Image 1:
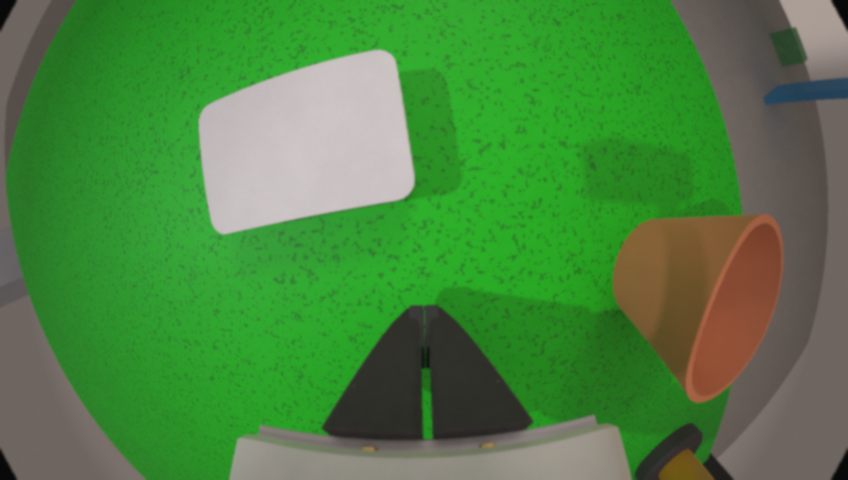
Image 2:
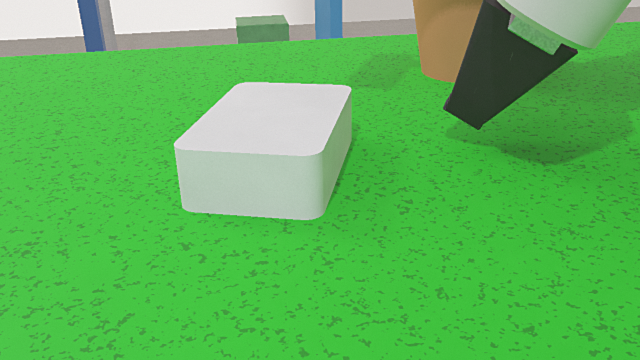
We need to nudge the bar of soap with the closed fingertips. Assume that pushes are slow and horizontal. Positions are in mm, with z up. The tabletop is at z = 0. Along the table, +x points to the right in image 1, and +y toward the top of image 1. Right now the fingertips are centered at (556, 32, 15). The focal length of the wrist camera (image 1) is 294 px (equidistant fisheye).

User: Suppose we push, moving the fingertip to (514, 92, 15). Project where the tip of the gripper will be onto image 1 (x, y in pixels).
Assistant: (323, 179)

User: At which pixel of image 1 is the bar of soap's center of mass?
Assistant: (301, 146)

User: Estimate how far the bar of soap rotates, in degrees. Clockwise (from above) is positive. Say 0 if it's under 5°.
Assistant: 0
